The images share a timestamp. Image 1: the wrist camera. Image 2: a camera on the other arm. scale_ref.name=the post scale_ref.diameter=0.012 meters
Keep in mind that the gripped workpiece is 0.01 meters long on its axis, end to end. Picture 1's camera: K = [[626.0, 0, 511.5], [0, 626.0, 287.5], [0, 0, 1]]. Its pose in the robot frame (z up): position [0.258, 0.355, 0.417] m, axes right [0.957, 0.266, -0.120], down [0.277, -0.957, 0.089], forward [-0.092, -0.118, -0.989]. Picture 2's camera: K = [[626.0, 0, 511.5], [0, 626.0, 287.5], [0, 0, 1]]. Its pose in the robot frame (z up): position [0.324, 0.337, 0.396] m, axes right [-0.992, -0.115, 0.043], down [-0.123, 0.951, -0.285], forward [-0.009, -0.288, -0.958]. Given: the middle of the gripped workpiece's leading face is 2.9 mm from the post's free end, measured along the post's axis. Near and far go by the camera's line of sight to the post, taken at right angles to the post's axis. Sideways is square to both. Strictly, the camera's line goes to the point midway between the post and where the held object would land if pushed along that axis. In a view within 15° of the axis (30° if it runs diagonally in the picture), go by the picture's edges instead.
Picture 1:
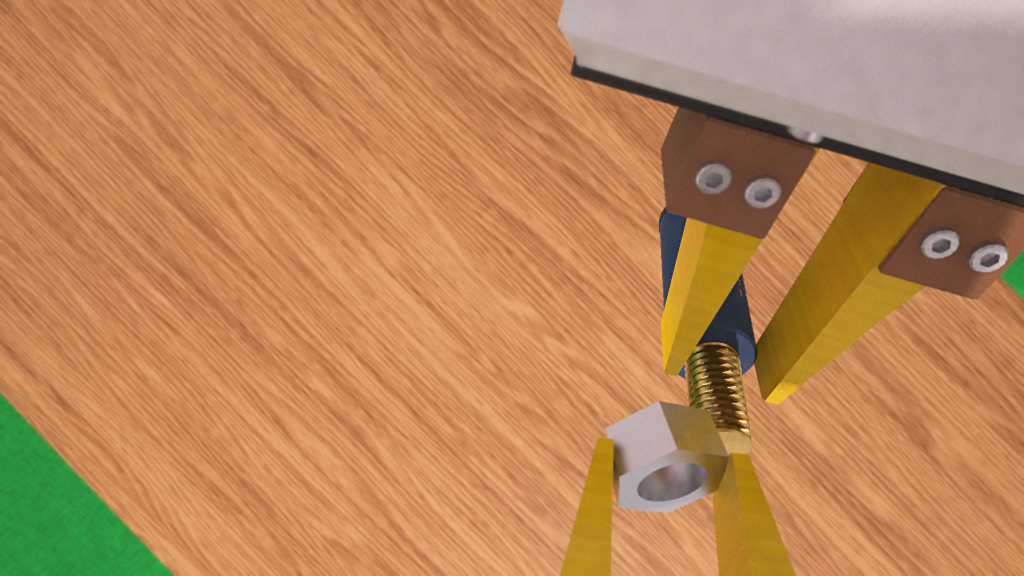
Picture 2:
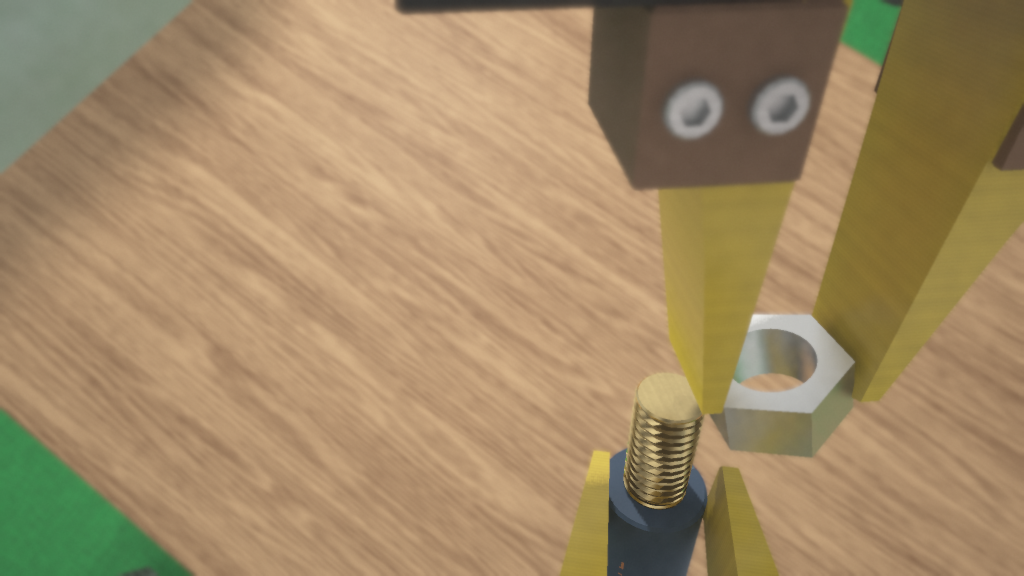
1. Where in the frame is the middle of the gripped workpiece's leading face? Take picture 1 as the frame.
[654, 434]

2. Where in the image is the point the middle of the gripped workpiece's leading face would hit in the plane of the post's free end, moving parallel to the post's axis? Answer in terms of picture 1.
[654, 422]

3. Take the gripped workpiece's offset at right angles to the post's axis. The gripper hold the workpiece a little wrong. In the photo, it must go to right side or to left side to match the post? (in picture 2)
Left side

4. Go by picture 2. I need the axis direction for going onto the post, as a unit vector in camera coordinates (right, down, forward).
[0.01, 0.81, 0.59]

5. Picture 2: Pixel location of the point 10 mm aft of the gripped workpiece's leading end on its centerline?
[769, 359]

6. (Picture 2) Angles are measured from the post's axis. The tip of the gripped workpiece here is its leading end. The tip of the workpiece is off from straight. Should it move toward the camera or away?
toward

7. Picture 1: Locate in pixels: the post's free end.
[722, 448]

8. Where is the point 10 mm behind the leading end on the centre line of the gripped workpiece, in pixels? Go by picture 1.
[671, 482]

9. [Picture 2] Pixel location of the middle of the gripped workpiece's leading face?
[772, 404]

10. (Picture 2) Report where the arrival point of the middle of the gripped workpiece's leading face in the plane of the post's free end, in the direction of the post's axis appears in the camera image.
[768, 416]

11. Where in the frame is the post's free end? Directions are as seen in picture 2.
[671, 395]

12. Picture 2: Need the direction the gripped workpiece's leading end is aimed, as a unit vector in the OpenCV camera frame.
[0.29, 0.76, 0.58]

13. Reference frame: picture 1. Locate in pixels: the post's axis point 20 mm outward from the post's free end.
[734, 547]

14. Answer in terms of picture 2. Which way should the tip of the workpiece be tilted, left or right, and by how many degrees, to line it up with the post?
Left, 14 degrees

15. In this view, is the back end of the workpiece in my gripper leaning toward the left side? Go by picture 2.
Yes

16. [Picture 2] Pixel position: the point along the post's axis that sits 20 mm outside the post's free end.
[689, 299]
